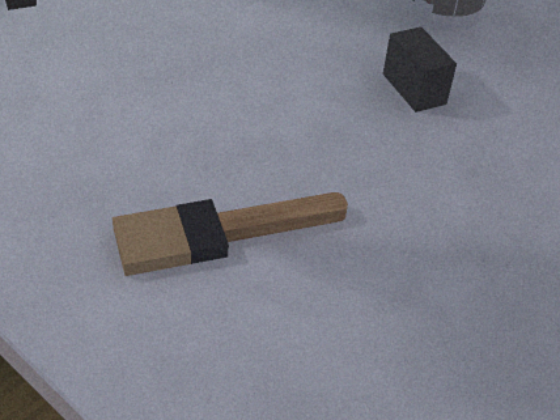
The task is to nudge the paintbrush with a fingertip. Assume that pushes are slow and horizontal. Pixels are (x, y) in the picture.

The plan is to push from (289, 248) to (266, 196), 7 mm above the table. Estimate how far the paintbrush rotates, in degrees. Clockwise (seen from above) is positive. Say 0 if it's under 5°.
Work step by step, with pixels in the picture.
In the picture, it goes mostly up.
The center of mass is at (213, 228).
The push's line passes right of the center of mass.
Pushing up, right of the center of mass, turns it counterclockwise.
Answer: -24
